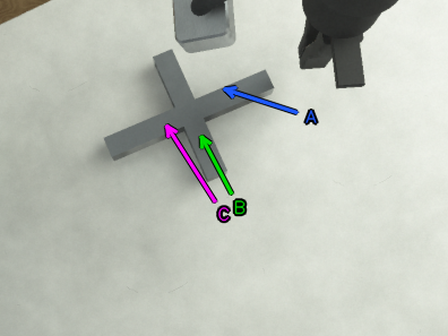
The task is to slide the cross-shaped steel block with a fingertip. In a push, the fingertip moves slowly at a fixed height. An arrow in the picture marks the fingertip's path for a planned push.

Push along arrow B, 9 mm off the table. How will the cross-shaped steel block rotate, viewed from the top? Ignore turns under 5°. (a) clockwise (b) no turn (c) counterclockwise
b
